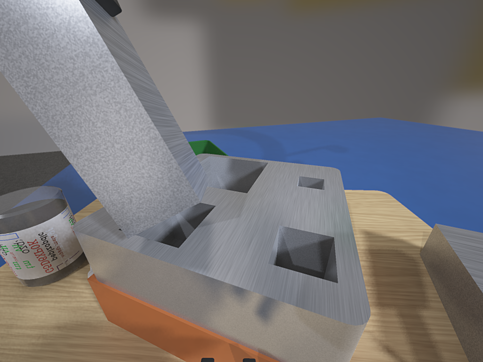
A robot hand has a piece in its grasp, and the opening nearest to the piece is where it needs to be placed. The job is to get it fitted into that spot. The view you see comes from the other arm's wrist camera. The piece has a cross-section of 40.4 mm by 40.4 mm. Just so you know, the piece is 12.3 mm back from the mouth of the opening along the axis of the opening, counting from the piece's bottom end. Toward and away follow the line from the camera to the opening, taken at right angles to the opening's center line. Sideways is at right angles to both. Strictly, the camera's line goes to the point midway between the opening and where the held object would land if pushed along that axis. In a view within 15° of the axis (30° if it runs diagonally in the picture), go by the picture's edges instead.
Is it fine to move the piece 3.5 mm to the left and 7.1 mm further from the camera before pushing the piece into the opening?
No. Tilt the piece's rear end 21° to the right and 18° nearer to the camera, pivoting on its leading end. Twist it 26° clockwise, as seen from its rear end. Then make that move, and guide it straight in.

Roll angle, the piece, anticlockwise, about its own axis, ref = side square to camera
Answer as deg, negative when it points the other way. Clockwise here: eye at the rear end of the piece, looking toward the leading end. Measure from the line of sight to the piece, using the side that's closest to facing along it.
-24
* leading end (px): (175, 204)
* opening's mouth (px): (171, 216)
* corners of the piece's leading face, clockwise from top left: (157, 206), (209, 179), (201, 202), (127, 238)
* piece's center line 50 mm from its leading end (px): (122, 123)
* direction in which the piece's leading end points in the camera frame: [0.45, 0.86, 0.25]
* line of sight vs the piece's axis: 78°
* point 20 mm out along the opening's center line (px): (165, 188)
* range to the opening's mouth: 13.2 cm
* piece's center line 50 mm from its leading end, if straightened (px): (158, 113)
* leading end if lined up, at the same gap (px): (167, 199)
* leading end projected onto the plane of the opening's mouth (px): (178, 221)
